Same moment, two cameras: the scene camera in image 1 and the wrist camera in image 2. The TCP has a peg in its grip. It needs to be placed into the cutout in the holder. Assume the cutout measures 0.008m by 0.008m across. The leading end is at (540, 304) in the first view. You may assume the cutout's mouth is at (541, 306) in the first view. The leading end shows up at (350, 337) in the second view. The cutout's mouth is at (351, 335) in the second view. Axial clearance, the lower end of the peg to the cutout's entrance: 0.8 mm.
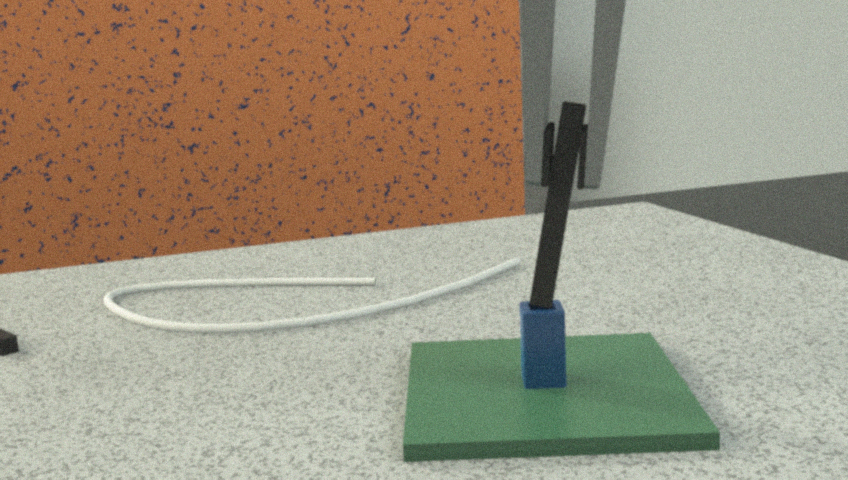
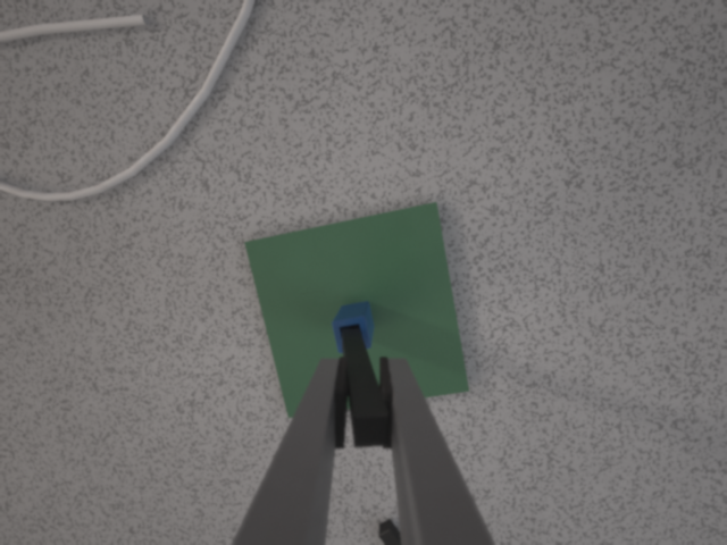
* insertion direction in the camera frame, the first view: [0.05, 0.98, 0.21]
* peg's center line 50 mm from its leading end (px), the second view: (364, 398)
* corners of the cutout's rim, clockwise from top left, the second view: (339, 327), (359, 323), (363, 343), (343, 346)
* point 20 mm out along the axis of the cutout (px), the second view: (344, 354)
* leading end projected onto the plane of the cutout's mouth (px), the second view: (351, 336)
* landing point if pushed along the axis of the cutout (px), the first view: (541, 306)
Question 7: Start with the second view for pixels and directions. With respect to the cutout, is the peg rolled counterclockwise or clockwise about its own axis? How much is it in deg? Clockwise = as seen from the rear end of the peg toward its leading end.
clockwise, 12°
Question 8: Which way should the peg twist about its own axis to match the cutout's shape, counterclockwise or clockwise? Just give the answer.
counterclockwise
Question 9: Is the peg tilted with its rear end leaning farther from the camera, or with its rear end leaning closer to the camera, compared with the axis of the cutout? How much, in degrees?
closer, 6°
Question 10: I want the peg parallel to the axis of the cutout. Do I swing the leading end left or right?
right
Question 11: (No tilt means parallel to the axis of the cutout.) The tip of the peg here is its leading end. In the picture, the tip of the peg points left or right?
left
